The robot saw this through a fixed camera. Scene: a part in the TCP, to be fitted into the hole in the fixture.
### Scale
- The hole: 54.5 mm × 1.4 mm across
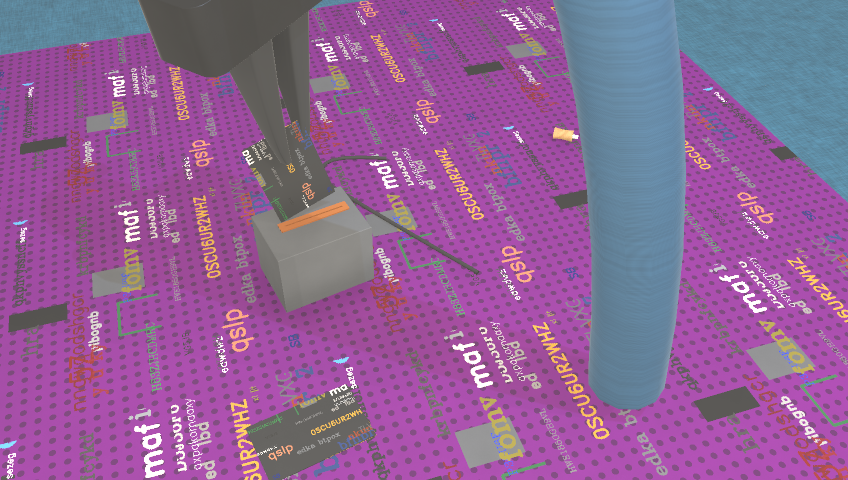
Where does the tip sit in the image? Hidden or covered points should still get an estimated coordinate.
(308, 206)
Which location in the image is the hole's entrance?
(313, 216)
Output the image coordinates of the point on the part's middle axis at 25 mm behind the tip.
(298, 187)
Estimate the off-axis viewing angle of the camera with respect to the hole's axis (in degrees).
48
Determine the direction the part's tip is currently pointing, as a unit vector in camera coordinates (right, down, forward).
[0.24, 0.63, 0.74]
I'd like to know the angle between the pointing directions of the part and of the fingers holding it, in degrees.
9
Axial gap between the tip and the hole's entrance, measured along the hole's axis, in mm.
7 mm
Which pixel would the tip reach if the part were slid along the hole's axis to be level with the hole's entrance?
(309, 212)
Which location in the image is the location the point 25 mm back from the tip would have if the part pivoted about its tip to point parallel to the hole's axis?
(305, 184)
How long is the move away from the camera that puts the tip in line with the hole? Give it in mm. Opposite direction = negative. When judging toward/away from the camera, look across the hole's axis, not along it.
-5
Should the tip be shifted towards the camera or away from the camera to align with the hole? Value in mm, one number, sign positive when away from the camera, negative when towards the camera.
-5
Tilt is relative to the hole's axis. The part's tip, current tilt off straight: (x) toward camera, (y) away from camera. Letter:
y
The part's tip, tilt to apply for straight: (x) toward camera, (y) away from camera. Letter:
x
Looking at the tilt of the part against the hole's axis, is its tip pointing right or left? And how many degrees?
15 degrees right
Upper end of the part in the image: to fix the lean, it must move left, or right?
right
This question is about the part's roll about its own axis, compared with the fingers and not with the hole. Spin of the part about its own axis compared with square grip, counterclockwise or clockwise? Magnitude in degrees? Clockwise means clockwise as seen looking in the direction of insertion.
27 degrees clockwise
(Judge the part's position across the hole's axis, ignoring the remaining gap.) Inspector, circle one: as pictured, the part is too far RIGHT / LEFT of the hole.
Left
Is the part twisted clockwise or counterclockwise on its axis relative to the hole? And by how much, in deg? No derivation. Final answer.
0 degrees
